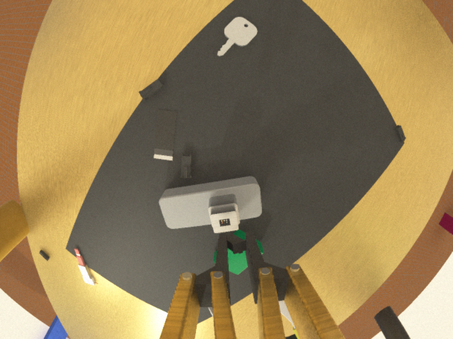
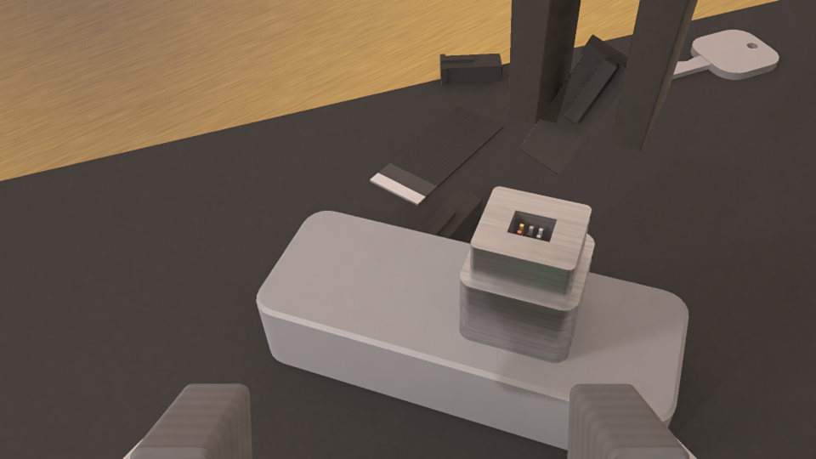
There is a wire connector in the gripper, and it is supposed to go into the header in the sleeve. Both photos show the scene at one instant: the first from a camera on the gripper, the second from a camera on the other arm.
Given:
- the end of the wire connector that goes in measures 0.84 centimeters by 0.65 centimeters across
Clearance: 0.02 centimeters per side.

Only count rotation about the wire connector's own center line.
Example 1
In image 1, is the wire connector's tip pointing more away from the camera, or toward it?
away

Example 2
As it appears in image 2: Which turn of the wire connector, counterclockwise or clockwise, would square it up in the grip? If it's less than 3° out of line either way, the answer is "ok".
clockwise
